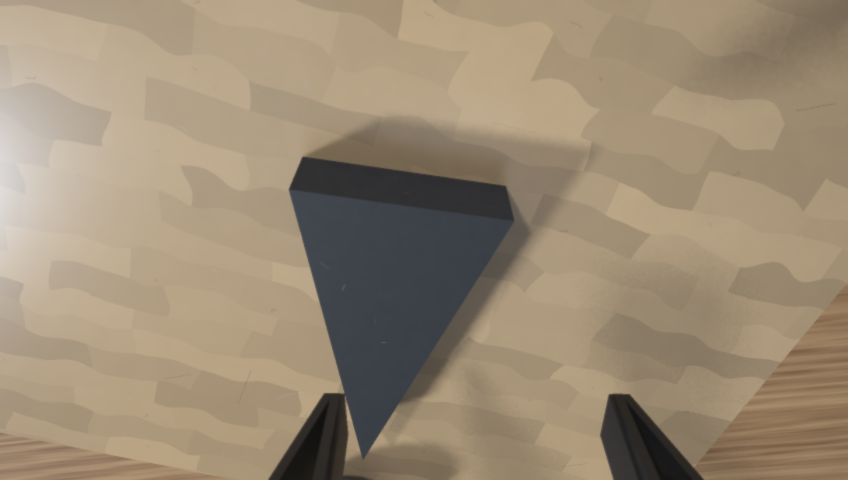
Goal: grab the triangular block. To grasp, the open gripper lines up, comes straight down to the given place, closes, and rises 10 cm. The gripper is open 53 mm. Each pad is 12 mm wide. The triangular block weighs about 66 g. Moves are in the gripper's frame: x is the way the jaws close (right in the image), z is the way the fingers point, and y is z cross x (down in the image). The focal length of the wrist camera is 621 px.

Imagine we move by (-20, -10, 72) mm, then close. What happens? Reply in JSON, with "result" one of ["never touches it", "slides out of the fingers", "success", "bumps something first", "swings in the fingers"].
{"result": "bumps something first"}

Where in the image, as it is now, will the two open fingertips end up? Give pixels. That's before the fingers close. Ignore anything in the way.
(303, 205) and (481, 206)
